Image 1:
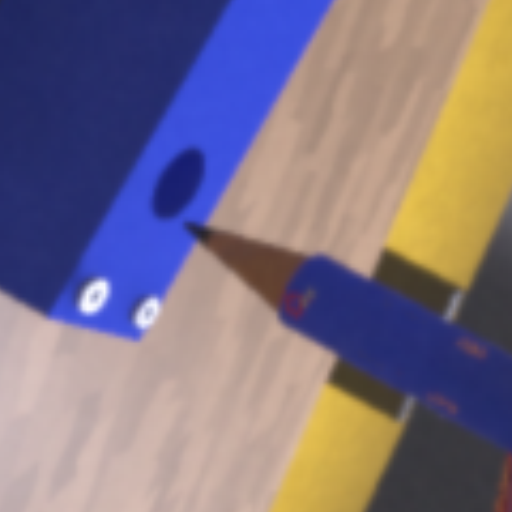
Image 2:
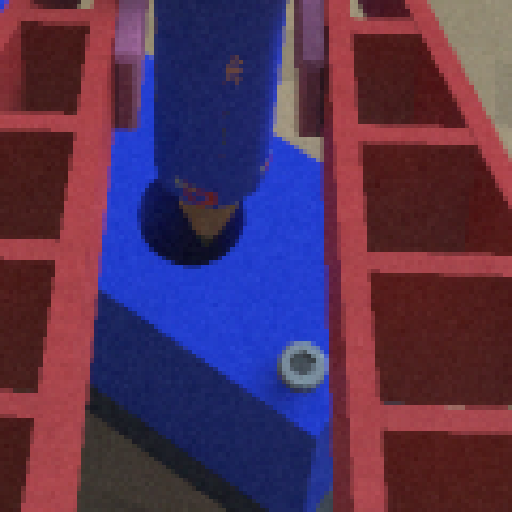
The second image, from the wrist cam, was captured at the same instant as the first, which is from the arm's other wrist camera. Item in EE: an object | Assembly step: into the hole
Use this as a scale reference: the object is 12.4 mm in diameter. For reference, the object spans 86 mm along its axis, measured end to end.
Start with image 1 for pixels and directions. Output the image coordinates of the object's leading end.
(185, 224)
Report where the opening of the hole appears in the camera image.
(179, 184)
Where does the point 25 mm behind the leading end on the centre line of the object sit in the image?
(321, 299)
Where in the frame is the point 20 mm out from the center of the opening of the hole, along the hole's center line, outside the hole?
(284, 240)
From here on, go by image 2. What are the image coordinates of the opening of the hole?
(191, 214)
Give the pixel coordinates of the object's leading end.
(206, 241)
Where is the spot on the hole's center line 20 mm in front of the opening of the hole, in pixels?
(192, 134)
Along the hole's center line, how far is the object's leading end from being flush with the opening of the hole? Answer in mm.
6 mm
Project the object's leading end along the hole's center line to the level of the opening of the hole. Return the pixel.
(206, 265)
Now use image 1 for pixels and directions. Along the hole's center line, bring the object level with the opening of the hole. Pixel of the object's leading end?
(151, 205)
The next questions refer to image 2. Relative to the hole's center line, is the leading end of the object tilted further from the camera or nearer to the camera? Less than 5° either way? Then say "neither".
neither
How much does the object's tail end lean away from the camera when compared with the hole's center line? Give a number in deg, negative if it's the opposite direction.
0
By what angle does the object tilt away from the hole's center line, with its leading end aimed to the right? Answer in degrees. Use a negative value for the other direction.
0
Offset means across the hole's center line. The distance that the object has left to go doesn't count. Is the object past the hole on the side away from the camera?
No
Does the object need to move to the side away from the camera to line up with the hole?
Yes
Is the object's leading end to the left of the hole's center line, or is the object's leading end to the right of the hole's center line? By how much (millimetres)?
Right, 2 mm
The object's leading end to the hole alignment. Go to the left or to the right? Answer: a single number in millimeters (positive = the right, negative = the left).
-2
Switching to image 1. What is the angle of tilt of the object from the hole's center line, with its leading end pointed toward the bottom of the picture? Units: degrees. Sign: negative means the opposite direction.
0
